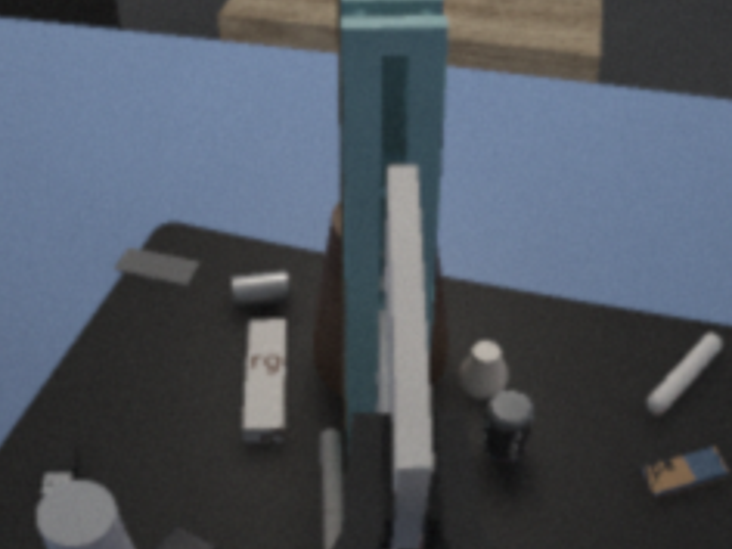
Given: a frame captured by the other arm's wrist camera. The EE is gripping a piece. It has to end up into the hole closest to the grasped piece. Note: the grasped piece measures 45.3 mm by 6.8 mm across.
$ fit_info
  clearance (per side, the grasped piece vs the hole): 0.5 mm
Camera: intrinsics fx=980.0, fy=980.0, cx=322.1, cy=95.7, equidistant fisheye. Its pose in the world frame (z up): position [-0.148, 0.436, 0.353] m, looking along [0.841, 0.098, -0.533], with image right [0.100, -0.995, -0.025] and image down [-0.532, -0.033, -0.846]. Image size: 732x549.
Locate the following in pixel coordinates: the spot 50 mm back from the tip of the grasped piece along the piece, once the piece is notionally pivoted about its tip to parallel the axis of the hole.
(408, 369)
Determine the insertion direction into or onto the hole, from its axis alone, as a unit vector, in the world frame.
[1.00, 0.08, 0.00]
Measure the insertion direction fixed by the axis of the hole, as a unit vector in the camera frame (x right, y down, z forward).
[0.02, -0.53, 0.85]
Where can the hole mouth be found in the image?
(394, 124)
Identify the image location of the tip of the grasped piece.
(400, 224)
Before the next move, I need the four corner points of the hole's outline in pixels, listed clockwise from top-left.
(381, 56), (409, 56), (406, 186), (380, 186)
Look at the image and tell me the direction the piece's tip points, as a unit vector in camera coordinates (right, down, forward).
[0.02, -0.68, 0.73]
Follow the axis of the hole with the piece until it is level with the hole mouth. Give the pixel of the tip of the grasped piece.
(393, 124)
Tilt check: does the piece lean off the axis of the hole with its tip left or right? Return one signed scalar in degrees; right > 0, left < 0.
1
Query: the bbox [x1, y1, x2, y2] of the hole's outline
[380, 56, 409, 186]
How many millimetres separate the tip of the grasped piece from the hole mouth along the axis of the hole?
46.3 mm
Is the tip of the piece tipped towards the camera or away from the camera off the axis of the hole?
towards
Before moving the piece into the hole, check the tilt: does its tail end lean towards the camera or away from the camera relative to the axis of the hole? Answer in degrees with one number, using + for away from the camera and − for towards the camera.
11
